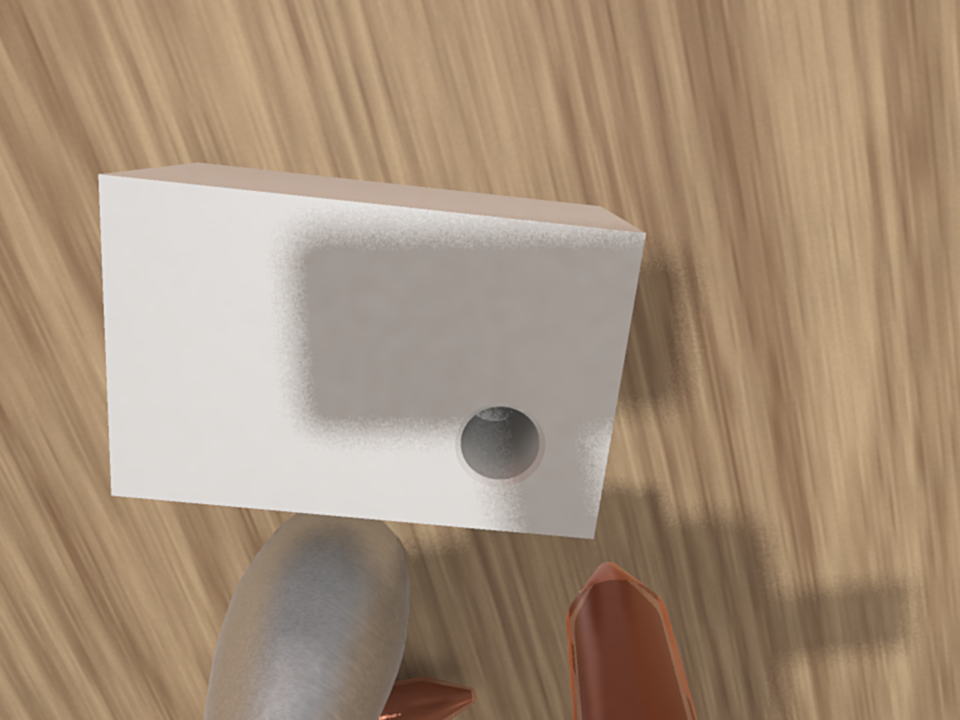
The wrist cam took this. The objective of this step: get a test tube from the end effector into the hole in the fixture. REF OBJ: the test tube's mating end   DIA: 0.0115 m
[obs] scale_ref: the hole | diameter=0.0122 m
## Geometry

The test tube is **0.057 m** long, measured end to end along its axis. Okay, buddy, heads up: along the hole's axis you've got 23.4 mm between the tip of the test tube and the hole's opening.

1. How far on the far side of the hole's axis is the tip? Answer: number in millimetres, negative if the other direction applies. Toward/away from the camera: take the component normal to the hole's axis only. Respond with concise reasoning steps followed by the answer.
Tip at (608, 571), hole at (500, 445)
Gap along the axis ≈ 23.4 mm
Pushed straight in, it lands at (582, 486)
Its miss has a component of 56.2 px away from the camera
Scale that way ≈ 5.92 px/mm
Offset = 56.2 / 5.92 = 9.5 mm
Answer: 9.5
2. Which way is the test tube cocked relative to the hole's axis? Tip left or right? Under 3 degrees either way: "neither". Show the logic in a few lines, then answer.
Tip at (608, 571)
20 mm back along its center line: (628, 684)
If it were straight, that would be at (643, 684)
The difference has a component of 14.9 px left
At about 10.04 px/mm, that's 14.9 / 10.04 = 1.5 mm
Its tail end leans asin(1.5 / 20) = 4° that way, so its tip points right
Answer: Right
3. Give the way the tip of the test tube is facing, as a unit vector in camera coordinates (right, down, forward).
[0.06, -0.30, 0.95]
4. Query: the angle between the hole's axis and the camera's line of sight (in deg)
24 degrees
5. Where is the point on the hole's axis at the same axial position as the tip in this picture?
(507, 522)
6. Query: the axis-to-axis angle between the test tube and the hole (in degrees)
4 degrees
